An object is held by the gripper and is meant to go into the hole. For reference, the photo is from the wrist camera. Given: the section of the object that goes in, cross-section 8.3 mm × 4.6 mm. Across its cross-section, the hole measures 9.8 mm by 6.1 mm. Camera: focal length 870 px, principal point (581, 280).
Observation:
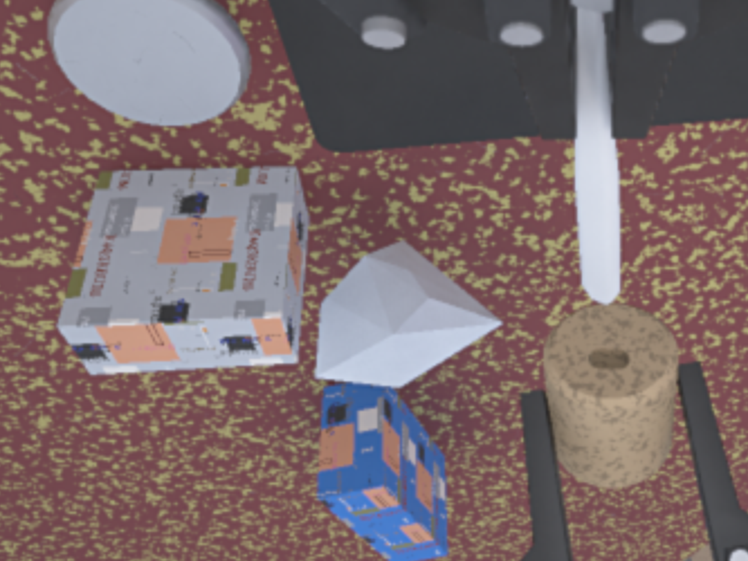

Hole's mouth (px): (609, 358)
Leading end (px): (601, 296)
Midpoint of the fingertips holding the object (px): (593, 105)
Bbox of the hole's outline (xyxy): [588, 348, 629, 369]
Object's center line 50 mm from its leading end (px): (594, 114)
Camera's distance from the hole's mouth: 20.3 cm
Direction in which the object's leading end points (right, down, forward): [0.04, 0.61, 0.79]
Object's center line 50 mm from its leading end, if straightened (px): (596, 97)
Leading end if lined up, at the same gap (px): (607, 287)
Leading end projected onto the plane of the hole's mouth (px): (603, 368)
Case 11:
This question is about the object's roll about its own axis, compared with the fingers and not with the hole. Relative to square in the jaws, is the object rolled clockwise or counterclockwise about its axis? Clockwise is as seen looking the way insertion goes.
Clockwise
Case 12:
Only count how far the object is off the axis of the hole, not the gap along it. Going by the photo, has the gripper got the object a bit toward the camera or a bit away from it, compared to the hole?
A bit toward the camera, 3 mm.
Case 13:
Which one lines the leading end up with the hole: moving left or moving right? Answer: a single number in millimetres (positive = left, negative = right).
-1
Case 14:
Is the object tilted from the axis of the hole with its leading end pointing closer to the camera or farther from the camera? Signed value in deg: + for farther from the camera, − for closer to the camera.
5
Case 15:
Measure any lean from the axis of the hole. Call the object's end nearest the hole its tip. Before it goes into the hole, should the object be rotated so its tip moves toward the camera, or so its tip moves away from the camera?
It should be rotated so its tip moves toward the camera.
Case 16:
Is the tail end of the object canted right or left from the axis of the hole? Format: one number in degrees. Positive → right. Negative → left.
0
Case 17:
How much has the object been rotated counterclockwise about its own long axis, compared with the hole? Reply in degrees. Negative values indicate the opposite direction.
-22
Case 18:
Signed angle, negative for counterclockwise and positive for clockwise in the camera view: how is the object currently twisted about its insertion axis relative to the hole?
22°
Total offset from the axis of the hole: 3 mm
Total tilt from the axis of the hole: 5°
